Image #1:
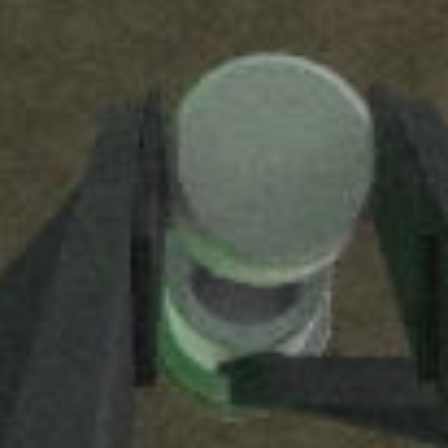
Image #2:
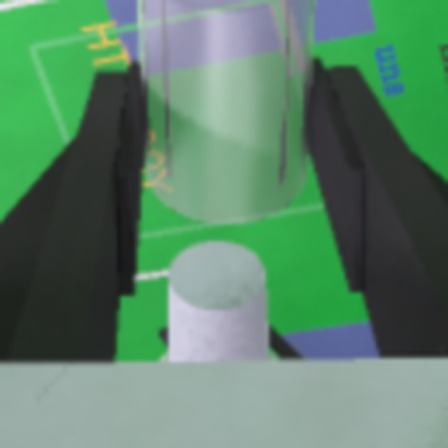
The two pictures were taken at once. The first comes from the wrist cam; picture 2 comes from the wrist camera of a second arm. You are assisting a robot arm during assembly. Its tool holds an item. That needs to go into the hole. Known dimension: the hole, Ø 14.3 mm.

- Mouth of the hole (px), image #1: (247, 262)
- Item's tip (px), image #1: (243, 219)
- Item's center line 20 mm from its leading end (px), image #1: (262, 181)
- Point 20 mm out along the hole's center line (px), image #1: (253, 230)
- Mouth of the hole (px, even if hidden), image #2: (226, 167)
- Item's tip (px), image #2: (216, 274)
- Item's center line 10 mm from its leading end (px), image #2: (218, 330)
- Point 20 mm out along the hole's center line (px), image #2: (226, 281)
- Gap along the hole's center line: 20 mm
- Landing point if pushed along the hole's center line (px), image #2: (215, 162)
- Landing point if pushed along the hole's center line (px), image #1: (238, 251)
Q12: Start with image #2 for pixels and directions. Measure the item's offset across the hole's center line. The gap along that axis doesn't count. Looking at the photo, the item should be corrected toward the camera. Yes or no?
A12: Yes
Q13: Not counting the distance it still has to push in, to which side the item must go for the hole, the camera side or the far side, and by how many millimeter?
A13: To the camera side, 1 mm.
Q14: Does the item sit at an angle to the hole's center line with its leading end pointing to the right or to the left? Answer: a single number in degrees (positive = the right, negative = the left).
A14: -1
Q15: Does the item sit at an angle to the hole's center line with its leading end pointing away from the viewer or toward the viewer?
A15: Away
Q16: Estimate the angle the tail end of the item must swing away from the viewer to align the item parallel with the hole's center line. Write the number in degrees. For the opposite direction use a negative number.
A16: +4
